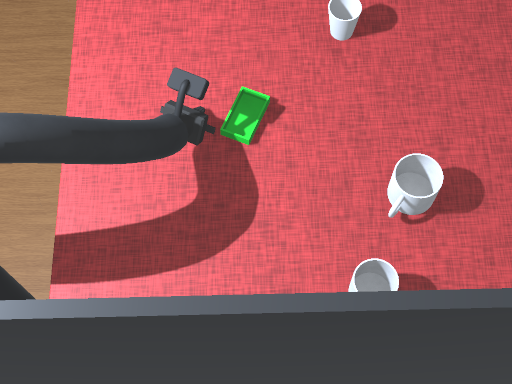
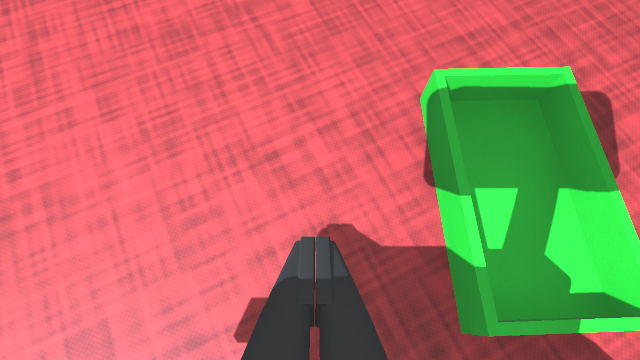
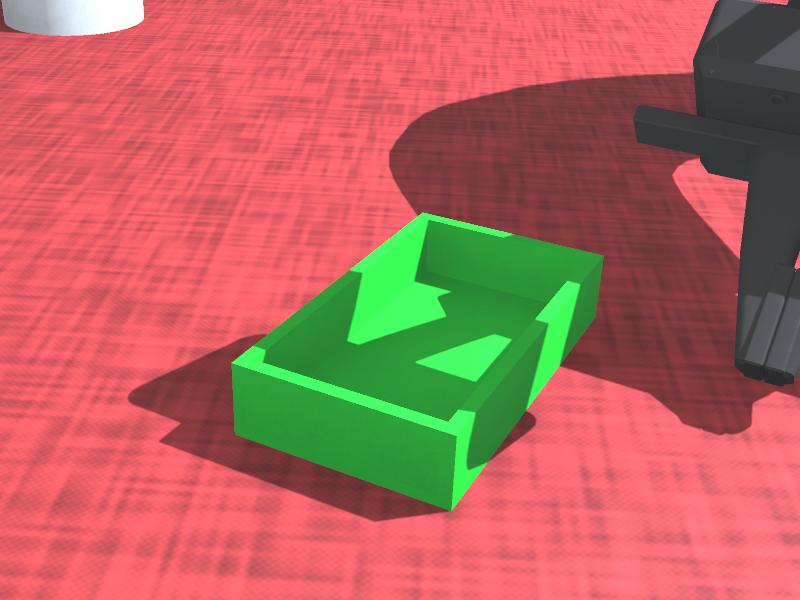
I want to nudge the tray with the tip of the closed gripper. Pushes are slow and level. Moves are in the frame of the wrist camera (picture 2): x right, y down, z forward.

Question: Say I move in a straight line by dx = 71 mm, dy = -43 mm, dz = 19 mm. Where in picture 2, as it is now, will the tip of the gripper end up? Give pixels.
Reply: (481, 138)

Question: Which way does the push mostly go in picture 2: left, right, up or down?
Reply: right

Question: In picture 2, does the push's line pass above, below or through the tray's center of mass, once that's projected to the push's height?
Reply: Above it

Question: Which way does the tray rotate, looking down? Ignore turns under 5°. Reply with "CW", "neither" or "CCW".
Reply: CW

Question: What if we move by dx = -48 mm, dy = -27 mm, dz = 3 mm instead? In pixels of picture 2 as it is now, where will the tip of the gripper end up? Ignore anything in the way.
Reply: (189, 175)

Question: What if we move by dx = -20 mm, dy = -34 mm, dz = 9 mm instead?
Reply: (265, 158)

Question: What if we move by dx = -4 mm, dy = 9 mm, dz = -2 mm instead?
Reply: (304, 273)
